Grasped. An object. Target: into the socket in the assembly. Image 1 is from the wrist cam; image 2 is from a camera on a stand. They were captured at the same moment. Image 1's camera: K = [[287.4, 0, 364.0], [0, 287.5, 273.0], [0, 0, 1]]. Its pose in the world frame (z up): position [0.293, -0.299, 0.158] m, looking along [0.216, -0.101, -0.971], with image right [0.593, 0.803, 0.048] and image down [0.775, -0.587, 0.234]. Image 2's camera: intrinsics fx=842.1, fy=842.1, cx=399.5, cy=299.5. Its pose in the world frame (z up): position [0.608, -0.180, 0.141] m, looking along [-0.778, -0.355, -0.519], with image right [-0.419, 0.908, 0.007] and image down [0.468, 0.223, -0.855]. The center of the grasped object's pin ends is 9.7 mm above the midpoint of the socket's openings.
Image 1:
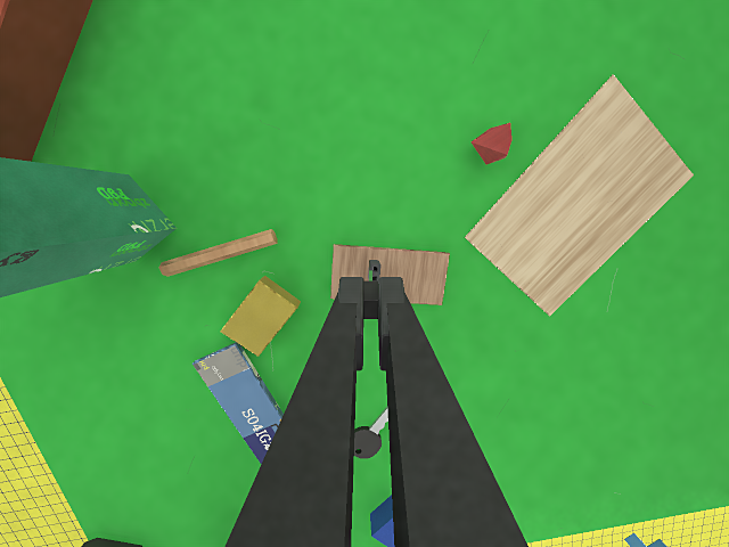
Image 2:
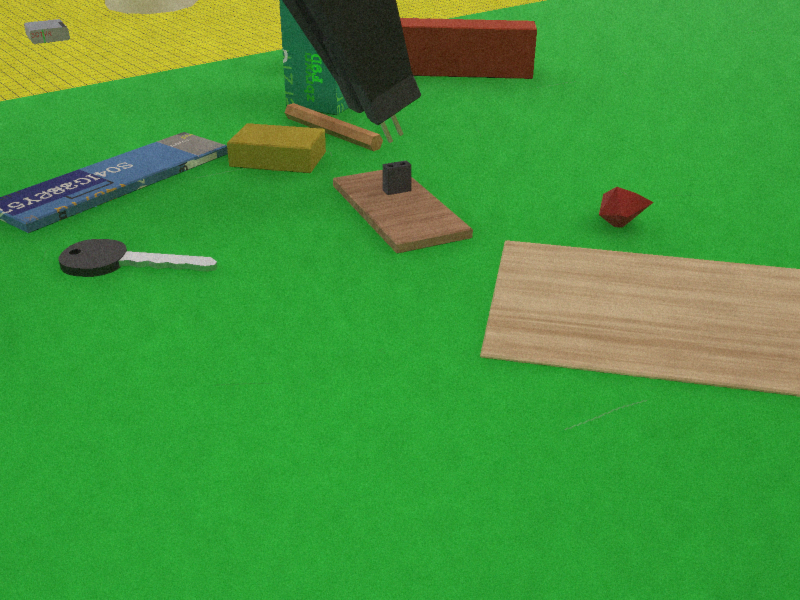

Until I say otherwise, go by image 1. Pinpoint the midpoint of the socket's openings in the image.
[375, 273]
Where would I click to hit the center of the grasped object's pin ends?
[370, 276]
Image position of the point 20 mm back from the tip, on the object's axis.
[370, 305]
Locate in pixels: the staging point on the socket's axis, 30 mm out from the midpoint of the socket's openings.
[381, 290]
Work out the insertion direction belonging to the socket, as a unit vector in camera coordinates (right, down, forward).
[-0.05, -0.23, 0.97]
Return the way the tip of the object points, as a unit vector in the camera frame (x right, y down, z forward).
[0.01, -0.60, 0.80]
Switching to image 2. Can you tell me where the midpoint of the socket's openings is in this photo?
[397, 164]
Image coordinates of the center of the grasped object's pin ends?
[396, 138]
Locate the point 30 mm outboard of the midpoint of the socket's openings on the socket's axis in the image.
[397, 88]
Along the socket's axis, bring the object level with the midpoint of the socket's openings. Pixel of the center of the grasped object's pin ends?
[395, 161]
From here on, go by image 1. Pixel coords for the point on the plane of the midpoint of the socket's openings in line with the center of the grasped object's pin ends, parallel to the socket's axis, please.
[369, 271]
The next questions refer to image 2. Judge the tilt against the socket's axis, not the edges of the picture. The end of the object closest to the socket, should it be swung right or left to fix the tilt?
It should be swung left.
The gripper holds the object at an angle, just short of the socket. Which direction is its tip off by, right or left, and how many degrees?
Right, 22 degrees
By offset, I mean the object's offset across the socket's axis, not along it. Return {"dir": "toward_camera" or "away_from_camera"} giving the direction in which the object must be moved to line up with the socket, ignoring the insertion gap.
{"dir": "toward_camera"}
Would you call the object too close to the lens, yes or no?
No
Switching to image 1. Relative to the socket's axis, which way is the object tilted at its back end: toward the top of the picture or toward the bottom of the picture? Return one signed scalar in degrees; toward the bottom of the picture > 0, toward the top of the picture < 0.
23
